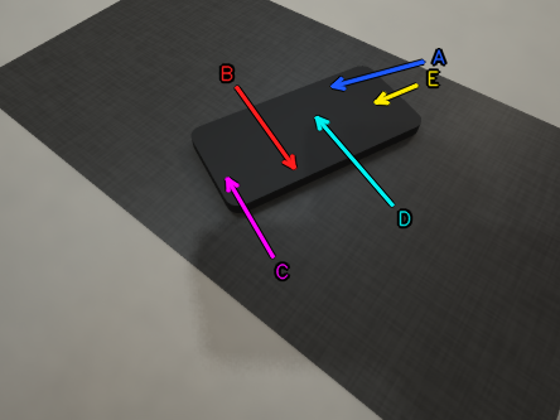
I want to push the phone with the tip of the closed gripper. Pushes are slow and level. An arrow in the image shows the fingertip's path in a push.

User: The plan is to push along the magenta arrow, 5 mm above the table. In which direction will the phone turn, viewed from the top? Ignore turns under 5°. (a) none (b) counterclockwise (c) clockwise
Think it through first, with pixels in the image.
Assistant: The push goes from (272, 256) to (227, 179).
In the image, it goes mostly up.
The center of mass is at (307, 130).
The push's line passes left of the center of mass.
Pushing up, left of the center of mass, turns it clockwise.
Answer: c
